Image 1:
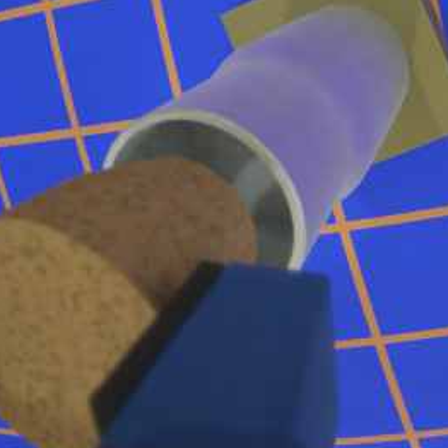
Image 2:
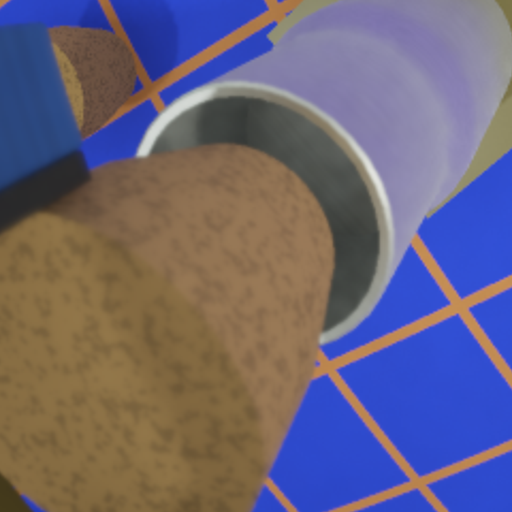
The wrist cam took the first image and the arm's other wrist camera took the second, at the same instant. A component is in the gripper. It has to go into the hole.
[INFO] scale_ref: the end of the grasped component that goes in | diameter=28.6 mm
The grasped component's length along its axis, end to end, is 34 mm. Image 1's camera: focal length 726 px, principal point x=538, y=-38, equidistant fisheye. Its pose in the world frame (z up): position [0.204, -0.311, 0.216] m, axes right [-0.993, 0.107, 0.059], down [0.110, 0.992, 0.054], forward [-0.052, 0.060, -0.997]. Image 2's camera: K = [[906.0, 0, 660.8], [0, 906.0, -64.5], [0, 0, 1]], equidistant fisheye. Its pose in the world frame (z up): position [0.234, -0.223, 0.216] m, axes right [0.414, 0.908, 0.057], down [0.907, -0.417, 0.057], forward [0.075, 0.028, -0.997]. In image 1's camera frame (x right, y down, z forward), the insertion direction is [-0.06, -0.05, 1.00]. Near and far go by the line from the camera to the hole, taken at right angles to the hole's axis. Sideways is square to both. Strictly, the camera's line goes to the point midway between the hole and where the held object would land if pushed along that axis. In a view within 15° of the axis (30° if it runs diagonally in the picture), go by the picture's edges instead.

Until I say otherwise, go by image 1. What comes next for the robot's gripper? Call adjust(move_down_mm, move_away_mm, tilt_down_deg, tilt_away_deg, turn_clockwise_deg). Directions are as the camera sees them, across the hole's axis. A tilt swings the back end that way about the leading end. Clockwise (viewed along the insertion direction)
adjust(0.1, -0.1, 0, 0, 0)
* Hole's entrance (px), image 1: x=196, y=219
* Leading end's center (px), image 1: x=183, y=231
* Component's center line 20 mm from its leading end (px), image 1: x=118, y=298
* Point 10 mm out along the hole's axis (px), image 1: x=168, y=247
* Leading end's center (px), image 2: x=239, y=240
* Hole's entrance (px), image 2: x=253, y=224
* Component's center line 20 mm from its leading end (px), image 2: x=158, y=321
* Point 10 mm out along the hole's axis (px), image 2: x=219, y=258
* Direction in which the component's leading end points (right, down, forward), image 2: [-0.06, -0.06, 1.00]
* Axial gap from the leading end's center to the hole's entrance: 5 mm
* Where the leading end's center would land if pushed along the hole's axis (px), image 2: x=253, y=225
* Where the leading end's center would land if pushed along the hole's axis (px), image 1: x=195, y=218
